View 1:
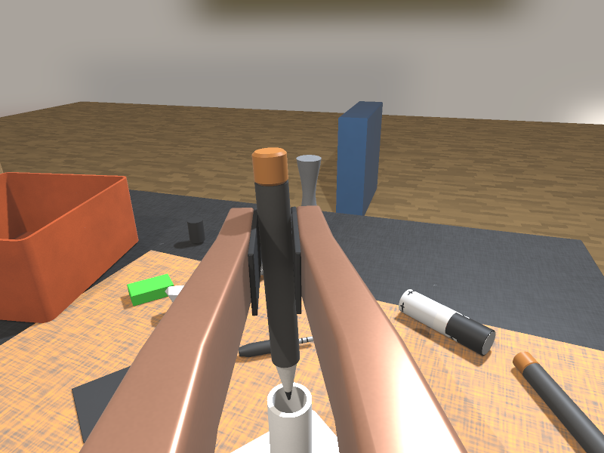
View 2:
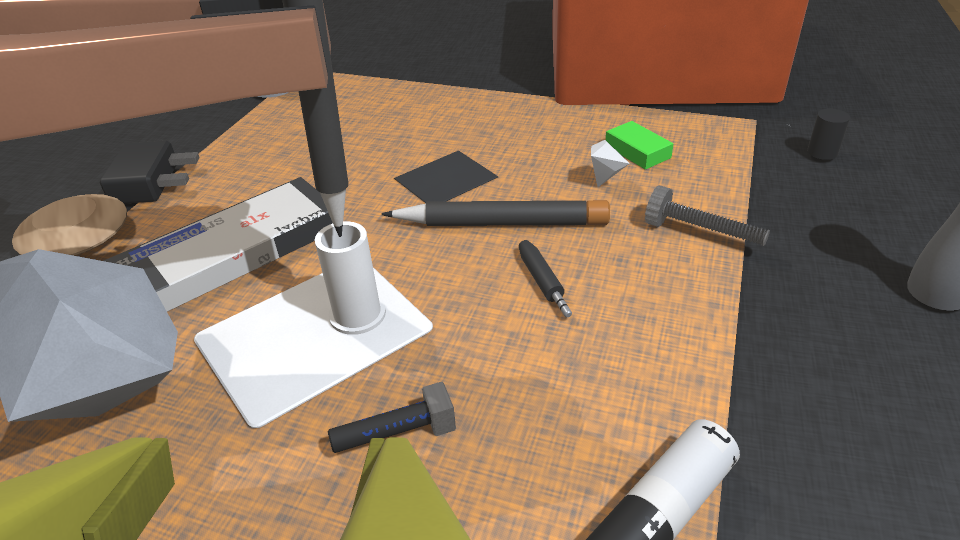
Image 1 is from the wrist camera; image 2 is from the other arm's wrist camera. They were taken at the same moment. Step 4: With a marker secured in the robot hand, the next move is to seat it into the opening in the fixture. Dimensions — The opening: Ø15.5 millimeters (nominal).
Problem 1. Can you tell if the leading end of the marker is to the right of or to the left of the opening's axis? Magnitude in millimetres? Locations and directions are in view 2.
0 mm

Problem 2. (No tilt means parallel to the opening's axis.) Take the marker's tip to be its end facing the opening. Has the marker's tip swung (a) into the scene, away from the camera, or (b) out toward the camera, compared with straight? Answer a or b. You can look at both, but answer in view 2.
b

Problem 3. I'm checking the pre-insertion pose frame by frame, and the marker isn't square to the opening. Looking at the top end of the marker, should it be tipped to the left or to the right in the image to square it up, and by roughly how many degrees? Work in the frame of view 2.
To the left, about 3°

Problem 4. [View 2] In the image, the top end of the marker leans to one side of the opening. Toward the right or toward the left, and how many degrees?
Toward the right, 3°

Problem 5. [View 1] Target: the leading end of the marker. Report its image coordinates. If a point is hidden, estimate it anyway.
[289, 399]

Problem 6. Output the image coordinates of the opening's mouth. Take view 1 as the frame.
[289, 399]

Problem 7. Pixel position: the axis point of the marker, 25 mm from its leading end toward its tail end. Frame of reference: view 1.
[285, 354]

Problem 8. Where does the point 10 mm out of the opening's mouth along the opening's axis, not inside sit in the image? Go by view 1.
[289, 382]

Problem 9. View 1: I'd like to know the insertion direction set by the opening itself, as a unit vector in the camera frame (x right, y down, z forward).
[0.01, 0.91, 0.42]

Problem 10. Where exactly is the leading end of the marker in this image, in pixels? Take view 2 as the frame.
[340, 236]

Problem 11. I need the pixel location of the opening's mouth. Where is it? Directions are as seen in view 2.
[340, 236]

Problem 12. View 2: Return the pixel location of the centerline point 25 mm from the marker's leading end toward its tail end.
[331, 180]

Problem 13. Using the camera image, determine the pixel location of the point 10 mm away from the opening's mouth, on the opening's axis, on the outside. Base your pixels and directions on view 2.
[336, 215]

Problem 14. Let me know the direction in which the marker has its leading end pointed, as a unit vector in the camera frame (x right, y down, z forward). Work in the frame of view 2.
[0.01, 0.79, 0.61]

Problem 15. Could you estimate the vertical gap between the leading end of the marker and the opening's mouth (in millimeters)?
0

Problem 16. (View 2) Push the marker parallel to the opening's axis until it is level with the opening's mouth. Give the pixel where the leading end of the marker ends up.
[340, 236]

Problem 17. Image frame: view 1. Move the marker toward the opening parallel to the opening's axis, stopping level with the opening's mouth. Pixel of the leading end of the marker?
[289, 399]

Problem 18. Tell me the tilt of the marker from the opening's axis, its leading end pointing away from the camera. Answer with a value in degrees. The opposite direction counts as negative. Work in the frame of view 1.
-2

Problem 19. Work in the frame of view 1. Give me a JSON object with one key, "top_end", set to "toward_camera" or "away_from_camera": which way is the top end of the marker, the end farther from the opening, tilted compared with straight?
{"top_end": "away_from_camera"}
